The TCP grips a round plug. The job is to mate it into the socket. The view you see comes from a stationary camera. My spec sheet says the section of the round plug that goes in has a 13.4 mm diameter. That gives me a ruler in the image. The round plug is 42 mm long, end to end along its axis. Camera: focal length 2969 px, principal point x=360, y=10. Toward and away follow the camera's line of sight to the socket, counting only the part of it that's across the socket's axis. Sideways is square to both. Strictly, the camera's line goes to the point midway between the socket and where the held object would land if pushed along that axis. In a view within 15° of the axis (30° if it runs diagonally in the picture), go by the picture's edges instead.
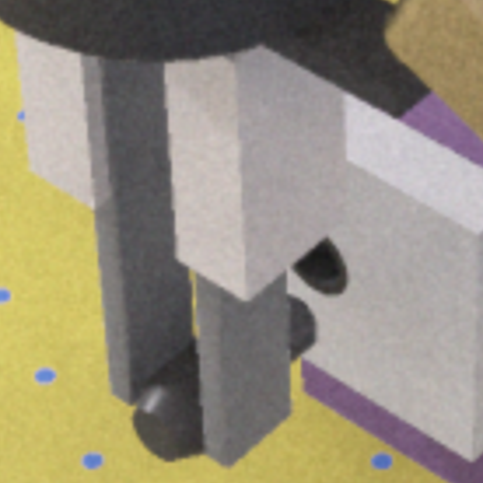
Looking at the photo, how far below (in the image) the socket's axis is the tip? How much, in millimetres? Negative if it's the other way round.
6.9

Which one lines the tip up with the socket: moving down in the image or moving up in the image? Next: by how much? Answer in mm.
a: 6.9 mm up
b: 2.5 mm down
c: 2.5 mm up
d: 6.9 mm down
a

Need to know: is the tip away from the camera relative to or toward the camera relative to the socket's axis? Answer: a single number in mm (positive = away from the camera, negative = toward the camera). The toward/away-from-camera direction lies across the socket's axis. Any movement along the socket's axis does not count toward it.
-4.6
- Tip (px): x=298, y=314
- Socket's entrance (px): x=313, y=257
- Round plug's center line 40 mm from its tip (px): x=163, y=428
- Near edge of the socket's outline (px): x=327, y=246
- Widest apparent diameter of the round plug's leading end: 47 px
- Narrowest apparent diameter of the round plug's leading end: 24 px
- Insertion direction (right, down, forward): [0.65, -0.49, 0.59]
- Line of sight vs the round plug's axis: 59°
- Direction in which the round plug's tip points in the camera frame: [0.64, -0.49, 0.59]
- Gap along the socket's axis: 14.1 mm
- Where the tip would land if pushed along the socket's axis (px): x=344, y=276
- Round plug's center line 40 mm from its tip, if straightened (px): x=162, y=427
